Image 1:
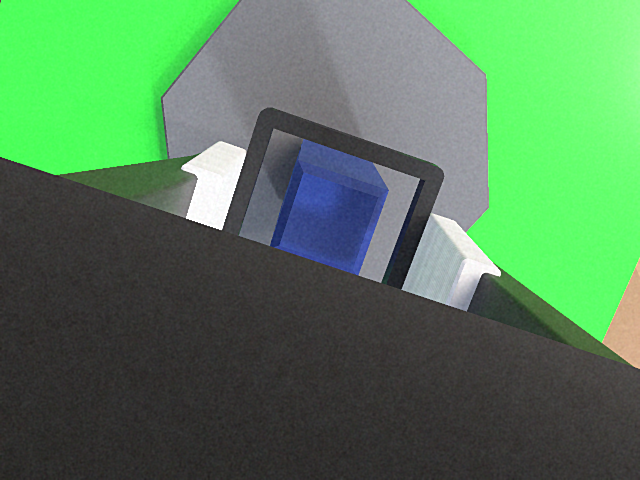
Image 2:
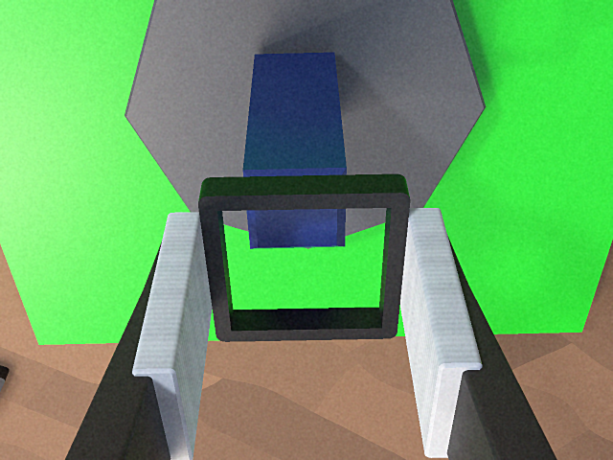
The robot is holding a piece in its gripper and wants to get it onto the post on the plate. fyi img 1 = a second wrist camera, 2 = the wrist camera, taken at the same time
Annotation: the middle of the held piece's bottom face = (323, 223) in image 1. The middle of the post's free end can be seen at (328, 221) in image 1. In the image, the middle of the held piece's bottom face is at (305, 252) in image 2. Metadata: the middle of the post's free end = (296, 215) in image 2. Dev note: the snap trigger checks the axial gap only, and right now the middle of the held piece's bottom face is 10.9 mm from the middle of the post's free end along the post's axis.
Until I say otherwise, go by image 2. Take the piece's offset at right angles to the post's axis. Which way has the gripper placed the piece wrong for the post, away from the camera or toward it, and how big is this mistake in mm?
Away from the camera, 1.3 mm.
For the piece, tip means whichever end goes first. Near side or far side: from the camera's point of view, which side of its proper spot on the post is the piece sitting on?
Far side
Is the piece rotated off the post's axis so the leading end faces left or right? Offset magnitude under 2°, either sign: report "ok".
ok
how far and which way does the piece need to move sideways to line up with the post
1.8 mm left
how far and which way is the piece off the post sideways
1.8 mm right
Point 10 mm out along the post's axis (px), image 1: (329, 230)
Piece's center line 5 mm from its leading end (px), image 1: (323, 228)
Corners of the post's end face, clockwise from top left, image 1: (303, 172), (378, 197), (352, 269), (279, 245)
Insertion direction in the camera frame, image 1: [0.00, -0.22, 0.98]
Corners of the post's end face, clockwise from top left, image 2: (252, 183), (337, 181), (336, 245), (257, 247)
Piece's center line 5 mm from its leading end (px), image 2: (305, 269)
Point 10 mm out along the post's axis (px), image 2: (296, 245)
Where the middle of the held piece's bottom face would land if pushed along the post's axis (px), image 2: (304, 220)
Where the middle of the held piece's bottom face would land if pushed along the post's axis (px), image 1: (322, 213)
